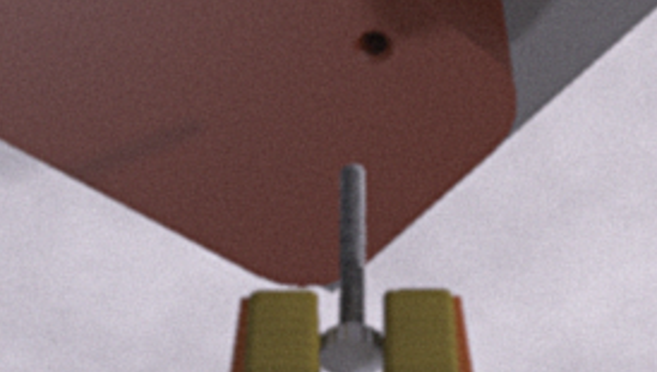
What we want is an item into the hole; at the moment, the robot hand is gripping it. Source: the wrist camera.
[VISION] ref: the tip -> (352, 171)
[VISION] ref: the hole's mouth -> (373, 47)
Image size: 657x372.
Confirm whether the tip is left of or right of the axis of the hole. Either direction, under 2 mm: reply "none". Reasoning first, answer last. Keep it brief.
Tip at (352, 171), hole at (373, 47)
Gap along the axis ≈ 18.8 mm
Pushed straight in, it lands at (351, 74)
Its miss has a component of 22.6 px left
Scale that way ≈ 7.93 px/mm
Offset = 22.6 / 7.93 = 2.8 mm
So: Left
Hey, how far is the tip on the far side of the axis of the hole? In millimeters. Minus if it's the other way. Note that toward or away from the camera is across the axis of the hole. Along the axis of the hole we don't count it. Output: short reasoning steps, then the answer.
Tip at (352, 171), hole at (373, 47)
Gap along the axis ≈ 18.8 mm
Pushed straight in, it lands at (351, 74)
Its miss has a component of 27.3 px away from the camera
Scale that way ≈ 6.56 px/mm
Offset = 27.3 / 6.56 = 4.2 mm
So: 4.2
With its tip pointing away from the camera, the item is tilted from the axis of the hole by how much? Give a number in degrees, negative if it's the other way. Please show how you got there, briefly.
If it were straight, the item would be seen about 41° from end-on
It's seen about 46° from end-on
Its tail end leans 46 - 41 = 5° away from the camera, so its tip points toward the camera
So: -5
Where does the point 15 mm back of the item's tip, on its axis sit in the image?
(352, 271)
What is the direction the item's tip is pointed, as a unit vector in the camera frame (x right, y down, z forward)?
[0.00, -0.79, 0.61]
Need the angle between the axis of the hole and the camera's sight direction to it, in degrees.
35°
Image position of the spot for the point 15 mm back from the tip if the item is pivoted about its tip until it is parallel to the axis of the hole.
(353, 262)
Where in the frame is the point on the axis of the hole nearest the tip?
(376, 143)
